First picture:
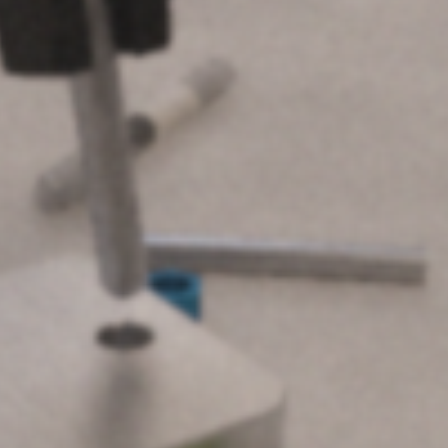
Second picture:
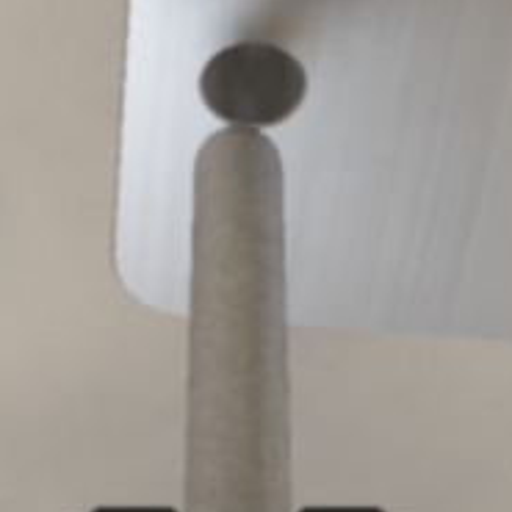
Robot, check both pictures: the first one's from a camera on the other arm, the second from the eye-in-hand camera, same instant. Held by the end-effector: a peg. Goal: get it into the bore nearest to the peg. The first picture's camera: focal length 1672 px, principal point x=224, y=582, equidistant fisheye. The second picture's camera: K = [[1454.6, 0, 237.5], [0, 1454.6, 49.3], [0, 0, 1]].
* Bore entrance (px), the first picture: x=125, y=335
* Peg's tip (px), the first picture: x=127, y=297
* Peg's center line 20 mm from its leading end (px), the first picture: x=110, y=181
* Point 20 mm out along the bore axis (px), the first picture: x=124, y=226
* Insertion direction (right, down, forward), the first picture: [-0.02, 0.80, 0.60]
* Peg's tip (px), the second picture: x=238, y=135
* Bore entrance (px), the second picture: x=253, y=86
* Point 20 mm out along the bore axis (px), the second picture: x=252, y=226
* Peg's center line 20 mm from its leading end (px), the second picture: x=238, y=318
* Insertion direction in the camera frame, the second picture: [0.01, -0.58, 0.82]
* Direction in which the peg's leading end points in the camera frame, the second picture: [0.00, -0.73, 0.68]
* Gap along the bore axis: 6.2 mm
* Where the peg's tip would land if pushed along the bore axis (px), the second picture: x=238, y=95
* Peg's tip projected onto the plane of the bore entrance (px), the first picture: x=127, y=330

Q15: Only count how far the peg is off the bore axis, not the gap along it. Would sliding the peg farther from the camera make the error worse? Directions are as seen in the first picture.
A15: Yes

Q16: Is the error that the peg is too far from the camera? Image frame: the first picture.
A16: Yes

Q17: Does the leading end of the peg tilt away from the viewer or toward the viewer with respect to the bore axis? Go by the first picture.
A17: Toward

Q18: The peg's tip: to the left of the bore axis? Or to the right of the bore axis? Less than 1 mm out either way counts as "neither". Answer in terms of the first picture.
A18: neither
